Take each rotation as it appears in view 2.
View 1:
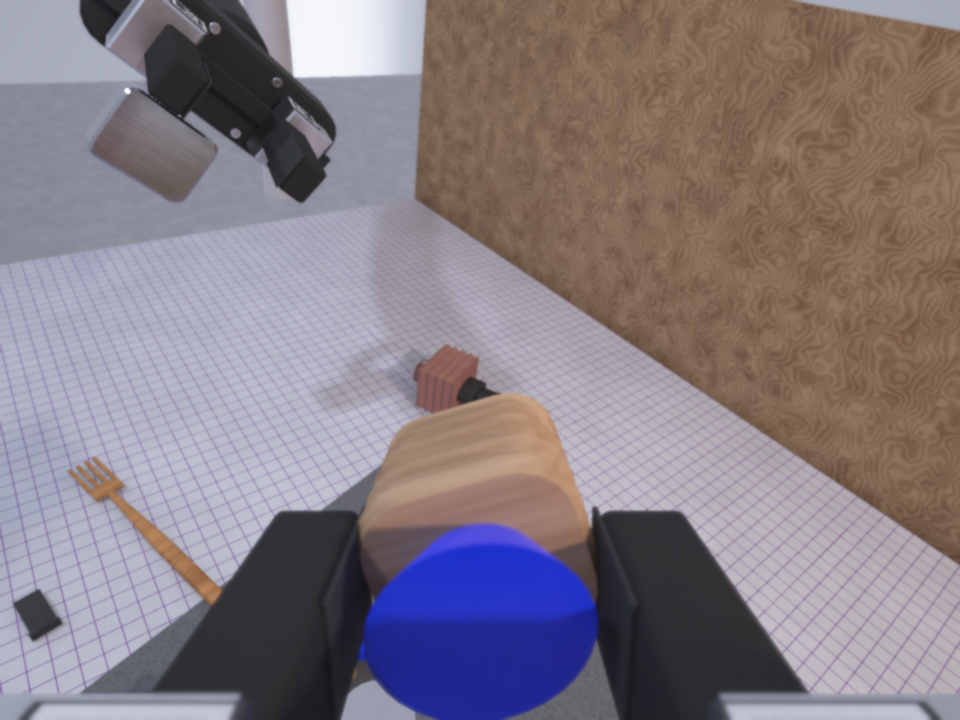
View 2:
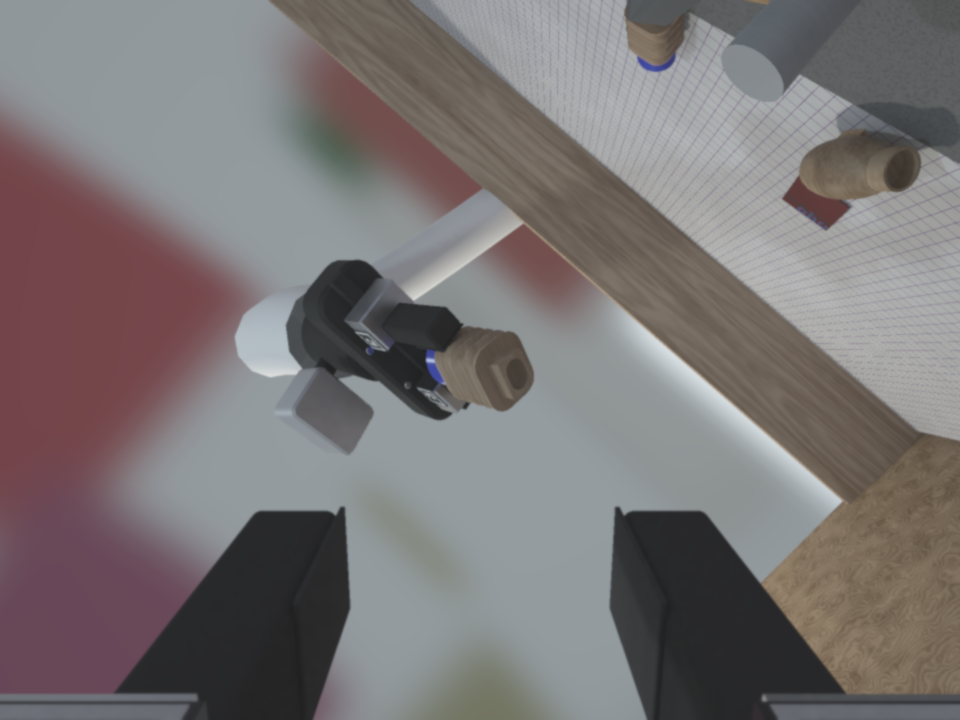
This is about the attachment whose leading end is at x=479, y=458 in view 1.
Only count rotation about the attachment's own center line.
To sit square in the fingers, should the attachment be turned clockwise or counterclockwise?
Counterclockwise
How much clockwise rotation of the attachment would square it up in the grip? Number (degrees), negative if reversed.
-17
